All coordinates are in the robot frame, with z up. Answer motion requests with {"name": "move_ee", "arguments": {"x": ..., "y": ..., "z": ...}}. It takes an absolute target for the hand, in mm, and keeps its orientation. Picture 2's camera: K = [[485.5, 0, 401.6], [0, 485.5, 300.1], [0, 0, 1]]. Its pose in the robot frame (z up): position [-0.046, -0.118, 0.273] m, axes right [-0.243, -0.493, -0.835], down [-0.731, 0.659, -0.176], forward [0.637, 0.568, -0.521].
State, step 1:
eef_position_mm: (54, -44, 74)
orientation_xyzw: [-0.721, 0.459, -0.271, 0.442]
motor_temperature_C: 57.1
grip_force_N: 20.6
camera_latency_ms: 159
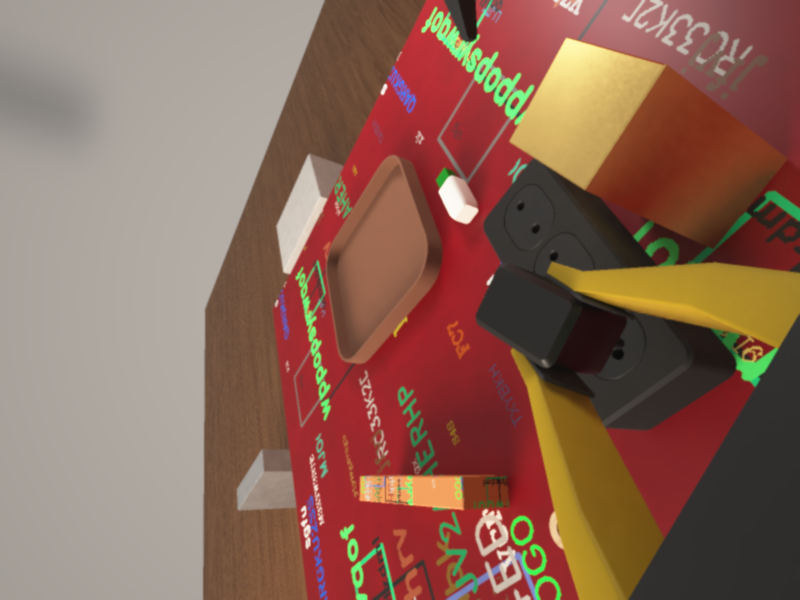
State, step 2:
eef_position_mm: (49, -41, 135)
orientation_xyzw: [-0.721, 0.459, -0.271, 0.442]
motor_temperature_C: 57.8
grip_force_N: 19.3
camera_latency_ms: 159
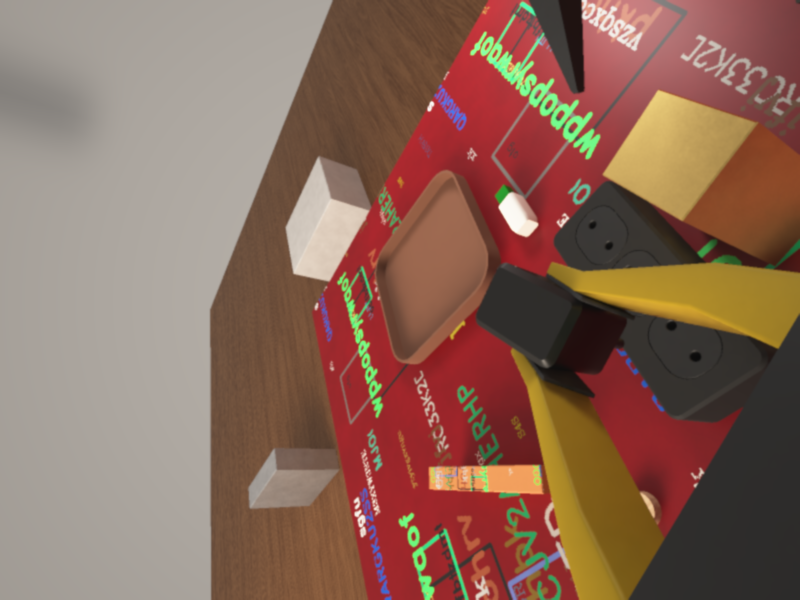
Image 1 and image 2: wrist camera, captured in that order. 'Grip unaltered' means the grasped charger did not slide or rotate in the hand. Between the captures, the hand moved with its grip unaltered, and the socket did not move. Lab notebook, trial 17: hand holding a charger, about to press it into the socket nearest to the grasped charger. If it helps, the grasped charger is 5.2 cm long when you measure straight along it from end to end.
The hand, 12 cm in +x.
{"name": "move_ee", "arguments": {"x": 169, "y": -41, "z": 135}}
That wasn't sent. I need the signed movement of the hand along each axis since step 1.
(-5, 3, 61)
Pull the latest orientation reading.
[-0.721, 0.459, -0.271, 0.442]
